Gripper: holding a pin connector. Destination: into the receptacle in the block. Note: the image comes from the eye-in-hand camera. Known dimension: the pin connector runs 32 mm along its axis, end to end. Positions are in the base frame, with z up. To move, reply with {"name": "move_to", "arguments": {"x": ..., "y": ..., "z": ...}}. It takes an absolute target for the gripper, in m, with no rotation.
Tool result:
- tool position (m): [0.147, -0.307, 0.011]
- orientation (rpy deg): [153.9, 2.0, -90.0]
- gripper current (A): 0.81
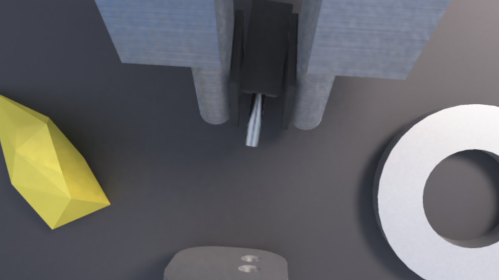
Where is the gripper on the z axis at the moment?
0.011

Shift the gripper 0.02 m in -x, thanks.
{"name": "move_to", "arguments": {"x": 0.127, "y": -0.307, "z": 0.011}}
